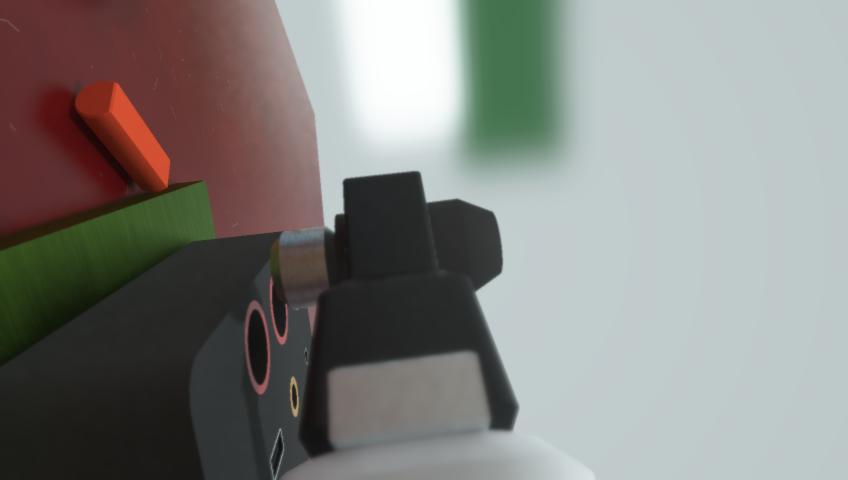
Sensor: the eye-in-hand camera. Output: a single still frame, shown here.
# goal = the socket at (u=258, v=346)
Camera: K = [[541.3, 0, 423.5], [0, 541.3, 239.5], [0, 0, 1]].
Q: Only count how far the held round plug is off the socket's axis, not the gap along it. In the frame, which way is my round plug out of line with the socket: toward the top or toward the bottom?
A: top
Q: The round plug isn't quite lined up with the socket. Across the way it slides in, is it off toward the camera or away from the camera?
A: toward
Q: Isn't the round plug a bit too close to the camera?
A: Yes
